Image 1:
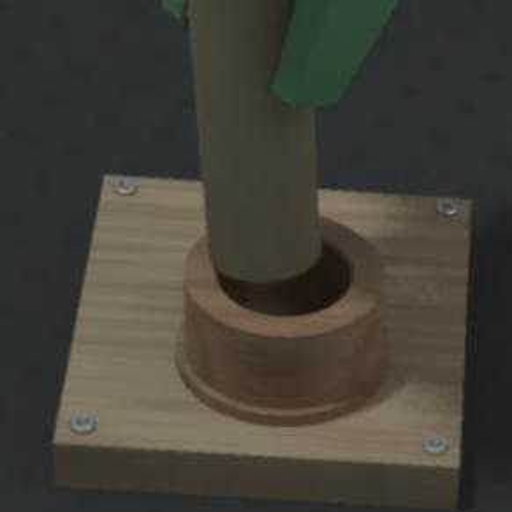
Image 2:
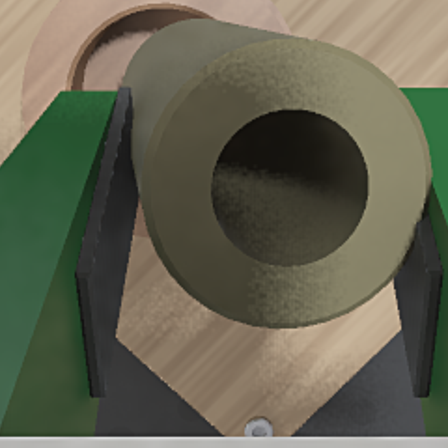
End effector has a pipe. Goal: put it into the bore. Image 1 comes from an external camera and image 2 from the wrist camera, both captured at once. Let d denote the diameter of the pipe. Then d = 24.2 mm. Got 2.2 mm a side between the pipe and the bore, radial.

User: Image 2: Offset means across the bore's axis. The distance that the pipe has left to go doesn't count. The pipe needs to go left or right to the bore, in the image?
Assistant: Left

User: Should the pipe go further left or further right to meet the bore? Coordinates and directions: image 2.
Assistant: left

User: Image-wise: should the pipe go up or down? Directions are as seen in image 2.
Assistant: Down

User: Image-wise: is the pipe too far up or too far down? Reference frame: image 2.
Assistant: Too far up

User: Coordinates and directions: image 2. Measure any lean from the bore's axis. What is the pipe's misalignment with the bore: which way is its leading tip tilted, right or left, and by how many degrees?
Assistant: Left, 5 degrees

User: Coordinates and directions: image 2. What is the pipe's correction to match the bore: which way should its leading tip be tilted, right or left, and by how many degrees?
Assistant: Right, 5 degrees
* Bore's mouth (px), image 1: [284, 272]
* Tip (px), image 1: [264, 250]
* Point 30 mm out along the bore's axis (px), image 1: [286, 159]
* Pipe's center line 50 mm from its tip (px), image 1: [250, 46]
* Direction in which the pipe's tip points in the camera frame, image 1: [-0.03, 0.77, 0.63]
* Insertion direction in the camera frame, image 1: [-0.10, 0.73, 0.68]
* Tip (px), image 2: [200, 99]
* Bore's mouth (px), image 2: [163, 102]
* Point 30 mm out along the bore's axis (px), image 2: [155, 127]
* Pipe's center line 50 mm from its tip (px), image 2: [248, 146]
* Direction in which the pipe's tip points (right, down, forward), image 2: [-0.14, -0.17, 0.98]
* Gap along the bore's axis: 3.0 mm
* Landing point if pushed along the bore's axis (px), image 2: [200, 97]
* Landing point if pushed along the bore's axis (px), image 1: [264, 260]
